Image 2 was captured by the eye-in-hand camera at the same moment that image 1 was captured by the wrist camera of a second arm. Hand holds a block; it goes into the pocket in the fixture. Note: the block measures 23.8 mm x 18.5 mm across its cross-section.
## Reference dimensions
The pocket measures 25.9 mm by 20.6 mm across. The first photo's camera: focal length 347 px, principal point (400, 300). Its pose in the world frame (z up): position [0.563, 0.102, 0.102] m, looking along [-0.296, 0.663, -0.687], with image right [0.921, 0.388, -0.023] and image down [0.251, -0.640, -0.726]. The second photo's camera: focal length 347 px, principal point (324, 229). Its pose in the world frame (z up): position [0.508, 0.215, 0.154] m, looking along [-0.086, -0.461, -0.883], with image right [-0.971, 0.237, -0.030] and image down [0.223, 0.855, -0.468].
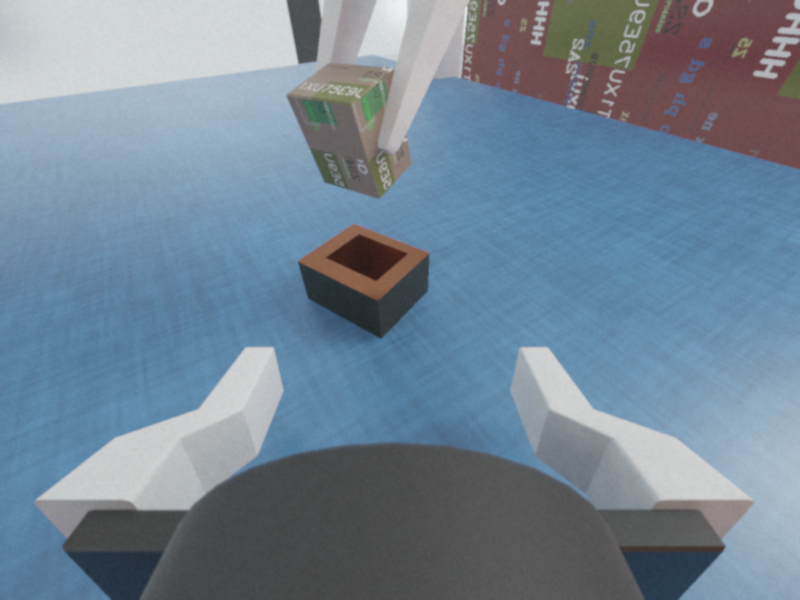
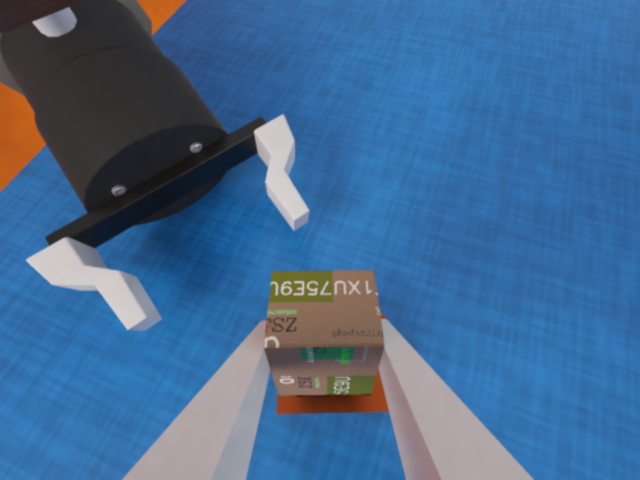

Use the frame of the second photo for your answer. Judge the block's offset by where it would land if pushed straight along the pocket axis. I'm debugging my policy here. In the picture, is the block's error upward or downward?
Downward
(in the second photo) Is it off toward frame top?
No
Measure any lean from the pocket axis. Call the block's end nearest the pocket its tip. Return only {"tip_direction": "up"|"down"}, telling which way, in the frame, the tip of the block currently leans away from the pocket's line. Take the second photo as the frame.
{"tip_direction": "down"}
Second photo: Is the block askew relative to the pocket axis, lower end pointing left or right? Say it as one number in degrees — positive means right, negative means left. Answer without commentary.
-1
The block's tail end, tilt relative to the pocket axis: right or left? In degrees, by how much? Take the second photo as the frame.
right, 1°
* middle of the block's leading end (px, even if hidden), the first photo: (367, 174)
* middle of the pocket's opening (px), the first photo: (366, 255)
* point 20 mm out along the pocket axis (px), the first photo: (361, 210)
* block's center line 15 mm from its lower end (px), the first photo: (354, 131)
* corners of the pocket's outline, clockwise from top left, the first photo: (325, 257), (358, 233), (408, 253), (376, 281)
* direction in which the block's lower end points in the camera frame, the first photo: [0.20, 0.57, 0.80]
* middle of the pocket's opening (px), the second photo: (332, 364)
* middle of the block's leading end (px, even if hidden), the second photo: (324, 359)
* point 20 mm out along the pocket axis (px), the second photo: (332, 356)
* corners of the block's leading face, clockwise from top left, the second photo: (284, 330), (363, 329), (369, 392), (280, 394)
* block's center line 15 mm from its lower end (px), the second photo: (324, 334)
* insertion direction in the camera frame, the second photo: [0.03, 0.47, 0.88]
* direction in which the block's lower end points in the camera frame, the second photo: [0.00, 0.68, 0.73]
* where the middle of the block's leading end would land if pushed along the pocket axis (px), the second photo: (327, 372)
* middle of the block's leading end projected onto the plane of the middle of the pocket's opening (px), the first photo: (375, 254)
